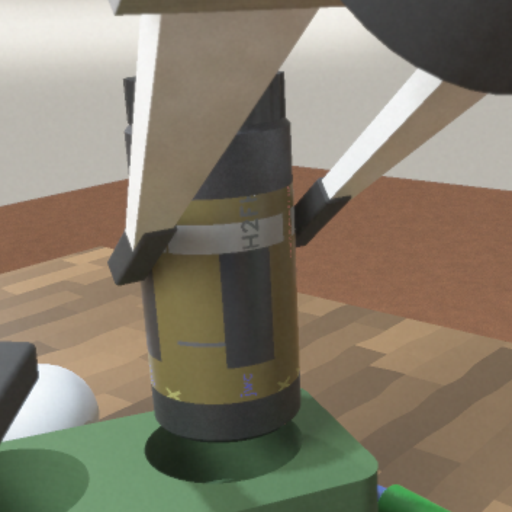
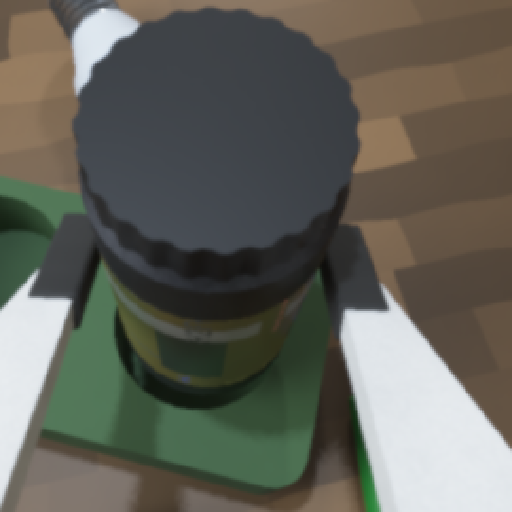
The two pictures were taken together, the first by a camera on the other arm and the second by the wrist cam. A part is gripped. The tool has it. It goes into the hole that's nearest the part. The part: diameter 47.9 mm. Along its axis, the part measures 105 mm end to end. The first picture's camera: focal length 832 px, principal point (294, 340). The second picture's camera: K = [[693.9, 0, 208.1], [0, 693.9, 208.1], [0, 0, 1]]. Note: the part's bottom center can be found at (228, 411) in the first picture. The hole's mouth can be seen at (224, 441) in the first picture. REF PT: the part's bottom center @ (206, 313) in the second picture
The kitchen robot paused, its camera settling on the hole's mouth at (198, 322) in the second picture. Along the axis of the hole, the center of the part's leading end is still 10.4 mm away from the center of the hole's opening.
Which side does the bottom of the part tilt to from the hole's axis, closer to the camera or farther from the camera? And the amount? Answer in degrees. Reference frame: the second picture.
Closer, 1°
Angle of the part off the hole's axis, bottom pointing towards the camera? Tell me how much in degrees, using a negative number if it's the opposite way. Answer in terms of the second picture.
1
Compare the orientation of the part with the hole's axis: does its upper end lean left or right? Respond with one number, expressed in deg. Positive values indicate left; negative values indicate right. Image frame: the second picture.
0
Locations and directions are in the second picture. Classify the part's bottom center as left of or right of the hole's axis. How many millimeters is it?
Right, 2.4 mm
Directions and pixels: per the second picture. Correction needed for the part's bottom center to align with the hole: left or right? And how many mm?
Left, 2.4 mm
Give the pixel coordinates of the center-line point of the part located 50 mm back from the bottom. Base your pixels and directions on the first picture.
(217, 263)
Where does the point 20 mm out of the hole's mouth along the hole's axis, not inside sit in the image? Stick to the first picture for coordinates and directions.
(220, 386)
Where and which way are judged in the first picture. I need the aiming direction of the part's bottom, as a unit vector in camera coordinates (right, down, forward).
[0.04, 0.93, 0.36]
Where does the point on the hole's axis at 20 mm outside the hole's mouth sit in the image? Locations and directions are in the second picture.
(198, 303)
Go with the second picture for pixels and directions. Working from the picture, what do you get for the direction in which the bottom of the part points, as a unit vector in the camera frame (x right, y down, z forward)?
[-0.02, 0.43, 0.90]
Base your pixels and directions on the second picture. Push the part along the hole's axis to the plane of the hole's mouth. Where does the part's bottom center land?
(206, 323)
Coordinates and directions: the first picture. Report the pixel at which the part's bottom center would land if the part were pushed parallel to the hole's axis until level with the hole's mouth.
(230, 439)
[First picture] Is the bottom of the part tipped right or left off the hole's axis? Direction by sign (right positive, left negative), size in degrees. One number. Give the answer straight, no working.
0
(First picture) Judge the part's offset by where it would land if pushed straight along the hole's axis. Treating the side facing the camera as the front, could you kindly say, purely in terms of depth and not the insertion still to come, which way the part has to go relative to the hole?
Toward the front
